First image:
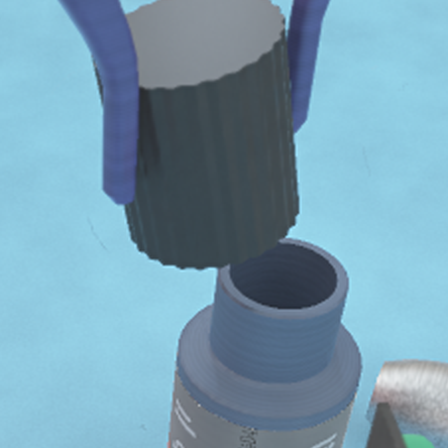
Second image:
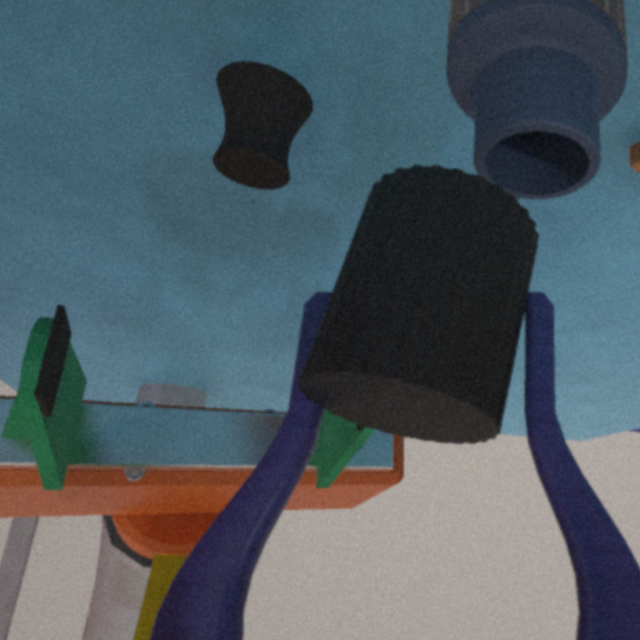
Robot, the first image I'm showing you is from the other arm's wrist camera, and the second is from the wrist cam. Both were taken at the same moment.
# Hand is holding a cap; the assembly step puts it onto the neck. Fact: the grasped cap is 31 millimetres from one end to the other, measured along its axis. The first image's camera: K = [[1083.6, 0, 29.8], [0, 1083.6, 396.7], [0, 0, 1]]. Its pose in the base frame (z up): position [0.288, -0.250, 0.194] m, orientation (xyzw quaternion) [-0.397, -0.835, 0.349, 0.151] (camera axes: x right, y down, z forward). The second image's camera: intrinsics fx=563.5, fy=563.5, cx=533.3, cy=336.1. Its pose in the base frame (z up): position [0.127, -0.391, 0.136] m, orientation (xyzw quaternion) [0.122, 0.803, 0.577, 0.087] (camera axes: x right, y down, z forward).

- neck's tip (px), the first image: x=283, y=274
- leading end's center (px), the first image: x=212, y=215
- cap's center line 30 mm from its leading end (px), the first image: x=187, y=42
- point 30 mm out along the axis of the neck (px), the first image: x=311, y=118
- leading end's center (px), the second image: x=454, y=226
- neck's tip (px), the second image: x=537, y=165
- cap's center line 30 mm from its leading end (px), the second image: x=403, y=406
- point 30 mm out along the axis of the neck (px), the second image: x=537, y=328
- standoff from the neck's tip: 14.7 mm
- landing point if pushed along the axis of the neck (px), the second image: x=458, y=147
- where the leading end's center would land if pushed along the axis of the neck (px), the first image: x=204, y=287

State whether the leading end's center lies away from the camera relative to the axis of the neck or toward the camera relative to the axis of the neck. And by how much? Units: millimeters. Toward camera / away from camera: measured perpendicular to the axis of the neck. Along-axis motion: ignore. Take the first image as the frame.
toward, 5.9 mm

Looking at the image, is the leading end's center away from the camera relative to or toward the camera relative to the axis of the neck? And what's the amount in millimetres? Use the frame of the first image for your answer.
toward, 5.9 mm

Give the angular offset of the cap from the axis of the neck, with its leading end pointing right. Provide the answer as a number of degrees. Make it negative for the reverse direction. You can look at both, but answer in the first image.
12

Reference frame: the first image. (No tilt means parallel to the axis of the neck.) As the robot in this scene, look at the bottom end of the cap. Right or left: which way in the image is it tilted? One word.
right

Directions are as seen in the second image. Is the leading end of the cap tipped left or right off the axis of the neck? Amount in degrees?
right, 10°

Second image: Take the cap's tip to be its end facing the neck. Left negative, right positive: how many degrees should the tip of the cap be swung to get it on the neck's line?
-10°
